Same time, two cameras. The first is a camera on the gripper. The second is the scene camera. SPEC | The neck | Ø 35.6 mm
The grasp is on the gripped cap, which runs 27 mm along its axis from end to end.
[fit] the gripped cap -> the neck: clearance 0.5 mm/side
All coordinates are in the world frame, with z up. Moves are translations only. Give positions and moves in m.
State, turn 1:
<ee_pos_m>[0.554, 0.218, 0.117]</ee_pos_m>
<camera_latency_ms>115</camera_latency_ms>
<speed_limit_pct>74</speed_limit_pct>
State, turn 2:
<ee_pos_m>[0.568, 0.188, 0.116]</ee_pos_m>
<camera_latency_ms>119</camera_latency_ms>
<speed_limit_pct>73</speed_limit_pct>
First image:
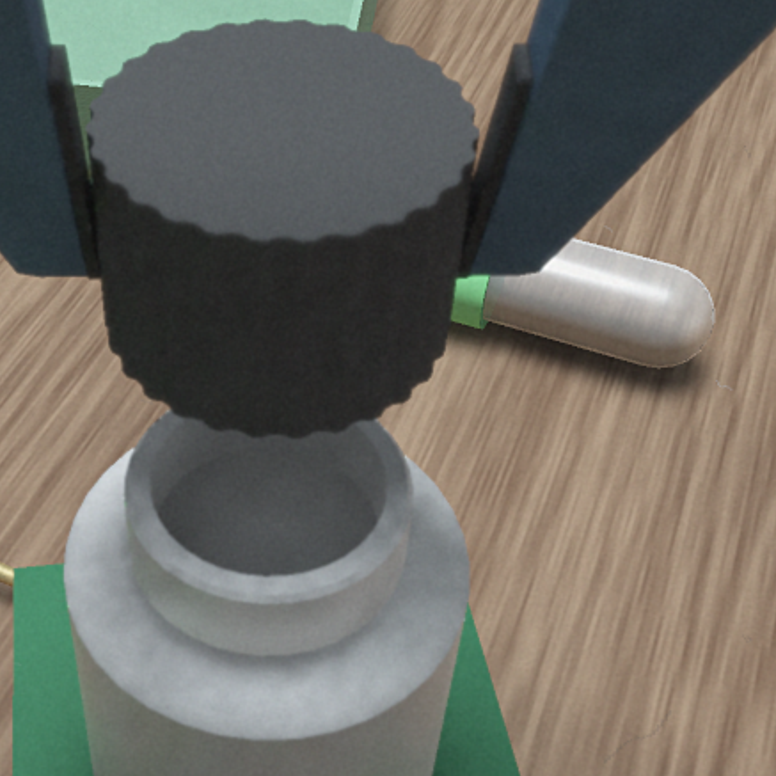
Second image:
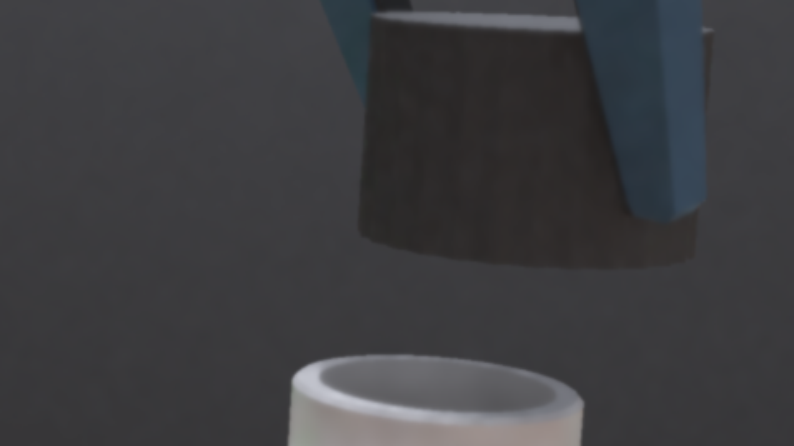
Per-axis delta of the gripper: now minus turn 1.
[0.014, -0.030, -0.001]
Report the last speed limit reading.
73%
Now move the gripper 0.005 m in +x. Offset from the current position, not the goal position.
[0.005, 0.000, 0.000]
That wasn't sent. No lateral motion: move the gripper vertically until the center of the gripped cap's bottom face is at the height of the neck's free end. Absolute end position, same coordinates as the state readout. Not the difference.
[0.568, 0.188, 0.098]
